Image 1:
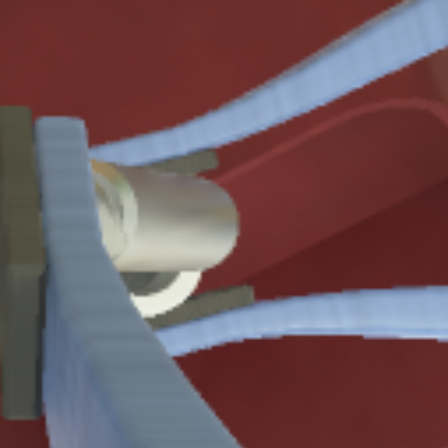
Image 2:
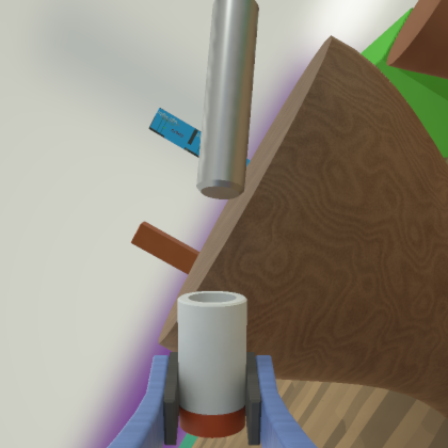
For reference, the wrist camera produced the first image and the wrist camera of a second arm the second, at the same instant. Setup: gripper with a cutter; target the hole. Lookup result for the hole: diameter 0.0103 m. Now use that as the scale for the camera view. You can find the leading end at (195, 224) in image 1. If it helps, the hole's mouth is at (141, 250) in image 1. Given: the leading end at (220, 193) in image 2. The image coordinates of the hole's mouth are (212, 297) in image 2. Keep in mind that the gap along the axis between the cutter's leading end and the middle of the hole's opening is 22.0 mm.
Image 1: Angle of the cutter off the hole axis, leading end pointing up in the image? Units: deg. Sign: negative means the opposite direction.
0
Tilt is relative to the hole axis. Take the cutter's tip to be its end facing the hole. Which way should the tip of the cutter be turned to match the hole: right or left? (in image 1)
Left
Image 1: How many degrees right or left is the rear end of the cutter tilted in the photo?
22° left.
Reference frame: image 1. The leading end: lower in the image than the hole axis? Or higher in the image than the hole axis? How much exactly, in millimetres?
Higher, 2 mm
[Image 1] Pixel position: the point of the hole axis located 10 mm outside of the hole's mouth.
(151, 249)
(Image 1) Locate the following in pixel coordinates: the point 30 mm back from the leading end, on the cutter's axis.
(115, 217)
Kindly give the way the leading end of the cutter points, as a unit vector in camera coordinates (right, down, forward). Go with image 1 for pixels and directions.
[0.35, 0.16, 0.92]
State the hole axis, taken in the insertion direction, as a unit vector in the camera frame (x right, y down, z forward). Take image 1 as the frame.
[-0.02, 0.17, 0.98]
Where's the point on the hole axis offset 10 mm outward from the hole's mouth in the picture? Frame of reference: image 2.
(212, 250)
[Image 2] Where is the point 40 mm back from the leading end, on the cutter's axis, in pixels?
(235, 8)
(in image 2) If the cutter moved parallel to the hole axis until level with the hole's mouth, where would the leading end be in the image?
(219, 301)
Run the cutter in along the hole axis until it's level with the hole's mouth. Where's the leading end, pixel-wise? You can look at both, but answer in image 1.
(169, 229)
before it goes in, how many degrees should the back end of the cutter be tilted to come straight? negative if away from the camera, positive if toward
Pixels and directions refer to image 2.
+21°
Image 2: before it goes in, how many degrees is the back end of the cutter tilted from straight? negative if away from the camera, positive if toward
-21°
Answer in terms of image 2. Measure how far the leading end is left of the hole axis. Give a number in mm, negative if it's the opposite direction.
-2
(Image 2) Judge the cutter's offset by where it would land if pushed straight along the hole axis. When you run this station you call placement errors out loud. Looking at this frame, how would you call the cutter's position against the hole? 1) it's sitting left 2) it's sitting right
2
